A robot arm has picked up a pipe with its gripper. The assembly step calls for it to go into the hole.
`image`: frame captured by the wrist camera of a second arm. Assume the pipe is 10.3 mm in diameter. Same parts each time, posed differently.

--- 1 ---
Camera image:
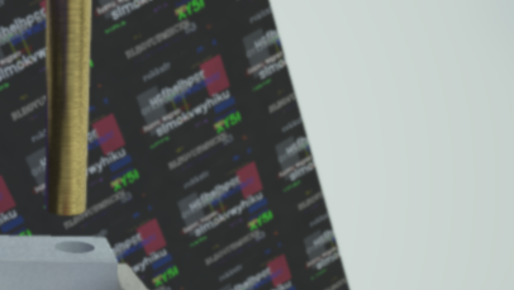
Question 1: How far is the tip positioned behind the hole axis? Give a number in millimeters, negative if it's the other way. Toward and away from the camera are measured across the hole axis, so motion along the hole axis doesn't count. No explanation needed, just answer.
-7
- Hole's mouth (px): (74, 246)
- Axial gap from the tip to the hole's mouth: 12 mm

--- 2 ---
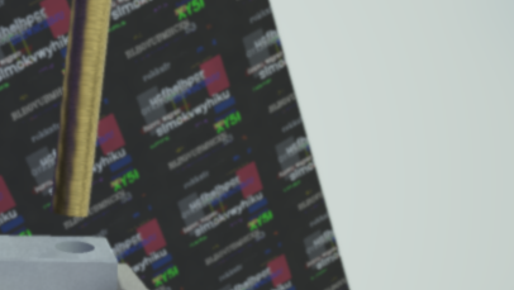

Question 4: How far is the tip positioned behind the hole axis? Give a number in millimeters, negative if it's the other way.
2
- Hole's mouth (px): (74, 246)
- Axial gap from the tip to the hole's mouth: 9 mm

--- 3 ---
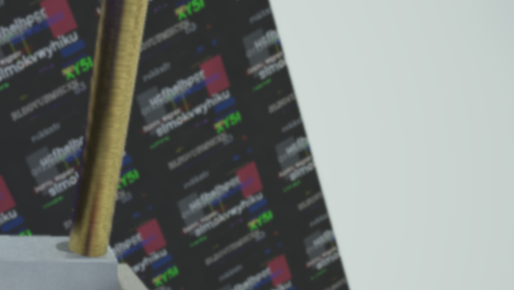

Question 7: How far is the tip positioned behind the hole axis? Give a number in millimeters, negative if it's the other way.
-4
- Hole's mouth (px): (74, 246)
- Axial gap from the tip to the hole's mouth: 1 mm

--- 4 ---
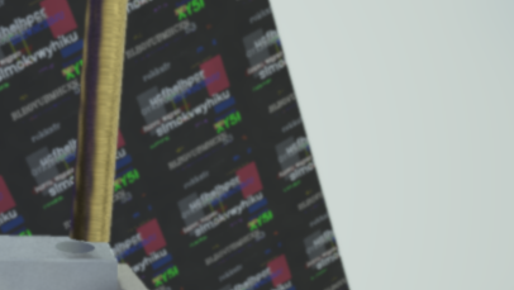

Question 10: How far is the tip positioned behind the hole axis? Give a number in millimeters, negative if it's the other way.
-7
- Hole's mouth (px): (74, 246)
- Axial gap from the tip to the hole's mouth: 4 mm

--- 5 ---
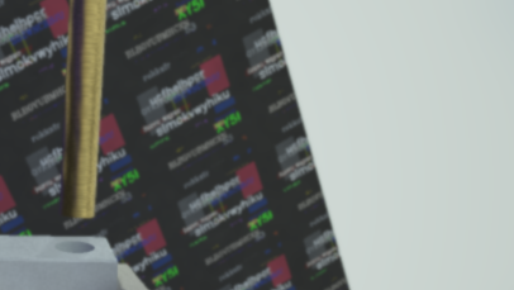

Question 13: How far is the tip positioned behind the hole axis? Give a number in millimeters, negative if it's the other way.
13
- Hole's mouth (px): (74, 246)
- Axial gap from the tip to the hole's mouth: 6 mm
